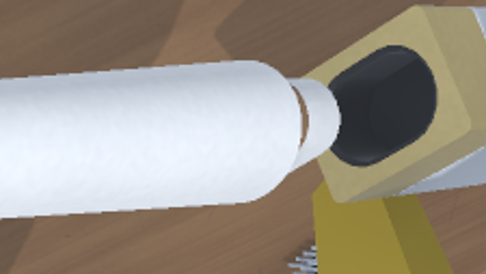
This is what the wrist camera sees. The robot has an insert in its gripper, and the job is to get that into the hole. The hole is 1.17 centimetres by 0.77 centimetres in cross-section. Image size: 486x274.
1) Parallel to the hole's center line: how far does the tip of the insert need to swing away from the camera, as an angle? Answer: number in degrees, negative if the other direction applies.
0
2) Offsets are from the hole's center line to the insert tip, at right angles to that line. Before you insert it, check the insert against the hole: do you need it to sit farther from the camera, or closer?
Closer
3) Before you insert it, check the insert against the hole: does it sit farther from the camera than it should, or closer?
Farther
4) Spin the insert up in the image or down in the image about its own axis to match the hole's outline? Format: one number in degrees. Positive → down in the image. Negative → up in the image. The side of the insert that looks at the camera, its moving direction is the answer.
0
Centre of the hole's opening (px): [376, 106]
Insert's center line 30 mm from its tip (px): [24, 147]
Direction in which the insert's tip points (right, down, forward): [0.65, -0.08, 0.76]
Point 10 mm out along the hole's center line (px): [306, 110]
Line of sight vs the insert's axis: 38°
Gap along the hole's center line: 9 mm
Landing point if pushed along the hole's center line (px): [356, 123]
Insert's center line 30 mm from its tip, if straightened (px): [25, 147]
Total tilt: 0°
